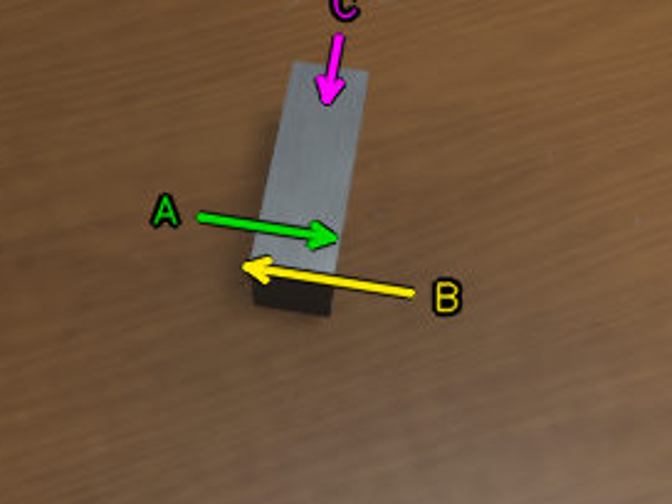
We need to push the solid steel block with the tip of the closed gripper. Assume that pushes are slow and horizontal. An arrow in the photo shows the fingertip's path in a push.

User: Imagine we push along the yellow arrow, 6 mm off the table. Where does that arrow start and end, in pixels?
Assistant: From [411, 293] to [247, 267]

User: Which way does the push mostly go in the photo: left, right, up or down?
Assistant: left

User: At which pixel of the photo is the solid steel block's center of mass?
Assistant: [311, 187]

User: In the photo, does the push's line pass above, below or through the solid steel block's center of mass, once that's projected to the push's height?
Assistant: Below it

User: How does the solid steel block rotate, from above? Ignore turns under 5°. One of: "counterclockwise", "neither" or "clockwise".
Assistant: clockwise
